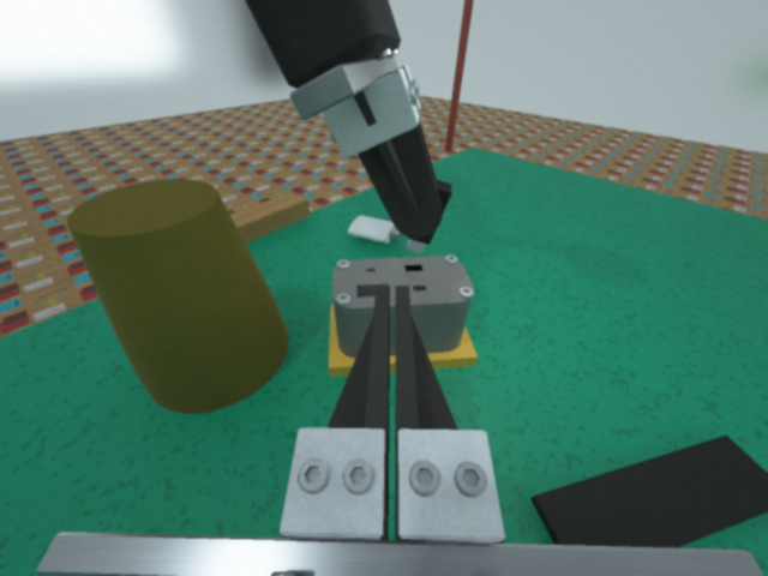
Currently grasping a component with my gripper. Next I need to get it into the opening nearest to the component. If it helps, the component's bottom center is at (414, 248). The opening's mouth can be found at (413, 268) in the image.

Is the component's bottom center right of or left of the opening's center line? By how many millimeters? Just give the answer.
0.4 mm left

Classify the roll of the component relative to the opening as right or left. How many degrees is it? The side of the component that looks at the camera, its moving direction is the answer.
Unclear from this view: probably between 24 deg left and 8 deg right. I'd look again from closer, or from another side.

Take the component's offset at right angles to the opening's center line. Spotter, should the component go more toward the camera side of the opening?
Yes

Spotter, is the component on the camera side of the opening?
No

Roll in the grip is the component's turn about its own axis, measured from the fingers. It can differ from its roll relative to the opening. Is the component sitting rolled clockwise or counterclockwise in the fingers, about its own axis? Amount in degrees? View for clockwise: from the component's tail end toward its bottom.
Unclear from this view: somewhere between 26 deg clockwise and 5 deg counterclockwise. I'd look again from closer, or from another side.

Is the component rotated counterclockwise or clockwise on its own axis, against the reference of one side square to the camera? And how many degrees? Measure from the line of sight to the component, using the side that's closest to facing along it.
Unclear from this view: probably between 4 deg clockwise and 27 deg counterclockwise. I'd look again from closer, or from another side.

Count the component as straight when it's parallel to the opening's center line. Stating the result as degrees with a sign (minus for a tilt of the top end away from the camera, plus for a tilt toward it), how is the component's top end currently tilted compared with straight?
+7°

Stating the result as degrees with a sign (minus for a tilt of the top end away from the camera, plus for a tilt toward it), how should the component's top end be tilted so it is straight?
-7°

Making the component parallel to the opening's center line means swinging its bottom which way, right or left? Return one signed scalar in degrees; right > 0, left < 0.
14

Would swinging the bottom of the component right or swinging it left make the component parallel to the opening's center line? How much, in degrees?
14 deg right

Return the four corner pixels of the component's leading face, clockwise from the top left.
(408, 243), (422, 247), (421, 252), (407, 248)

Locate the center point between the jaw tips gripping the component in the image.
(424, 226)

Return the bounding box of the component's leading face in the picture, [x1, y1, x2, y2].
[407, 243, 422, 252]

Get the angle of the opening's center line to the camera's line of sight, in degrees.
54

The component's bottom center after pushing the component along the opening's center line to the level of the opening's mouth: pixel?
(413, 265)
